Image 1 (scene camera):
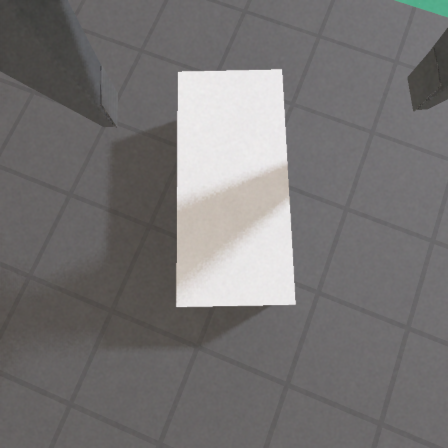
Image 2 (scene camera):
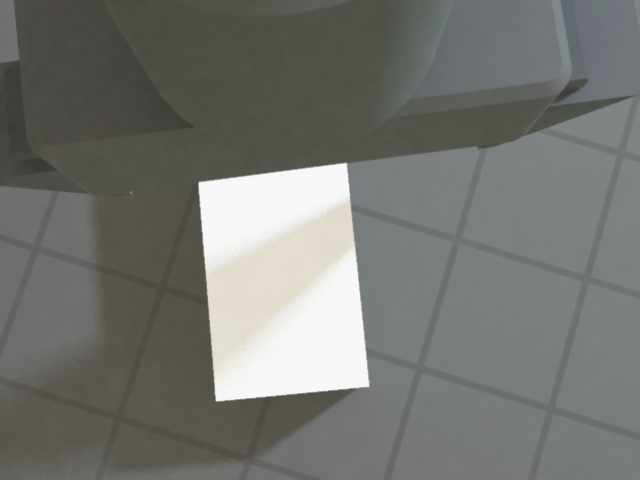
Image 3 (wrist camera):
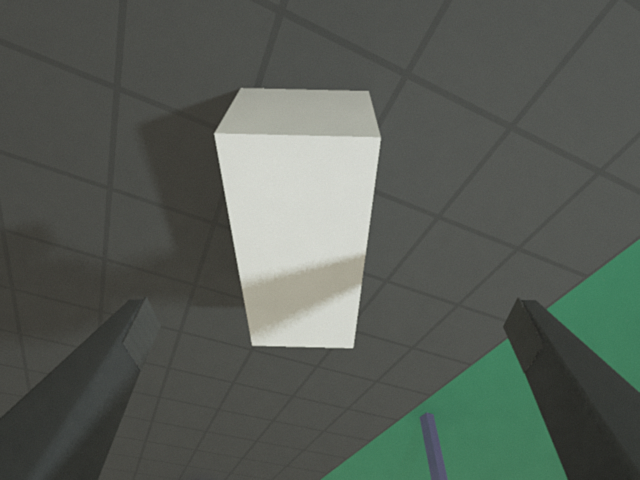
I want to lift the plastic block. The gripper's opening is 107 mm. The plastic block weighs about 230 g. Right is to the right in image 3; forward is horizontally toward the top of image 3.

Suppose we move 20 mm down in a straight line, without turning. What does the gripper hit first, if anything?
Nothing
